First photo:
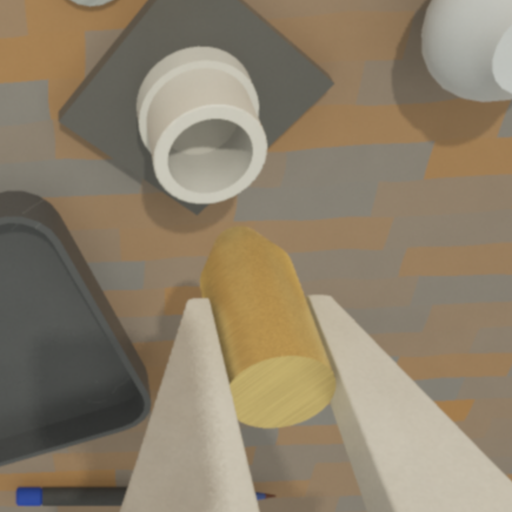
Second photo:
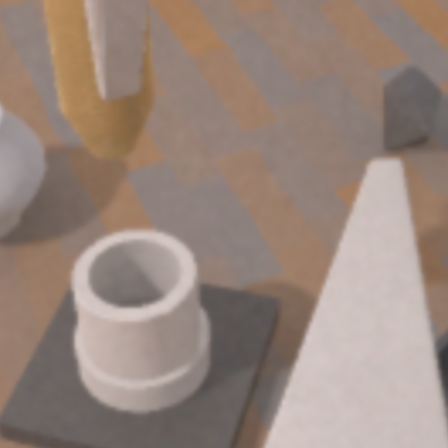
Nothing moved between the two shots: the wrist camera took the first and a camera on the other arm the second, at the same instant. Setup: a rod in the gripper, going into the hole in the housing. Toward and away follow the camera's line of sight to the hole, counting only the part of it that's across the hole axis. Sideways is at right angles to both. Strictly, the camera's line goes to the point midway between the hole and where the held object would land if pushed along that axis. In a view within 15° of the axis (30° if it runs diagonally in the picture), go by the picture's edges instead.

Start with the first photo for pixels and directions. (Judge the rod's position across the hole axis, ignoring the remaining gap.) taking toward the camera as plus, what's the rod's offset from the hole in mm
+1.2 mm
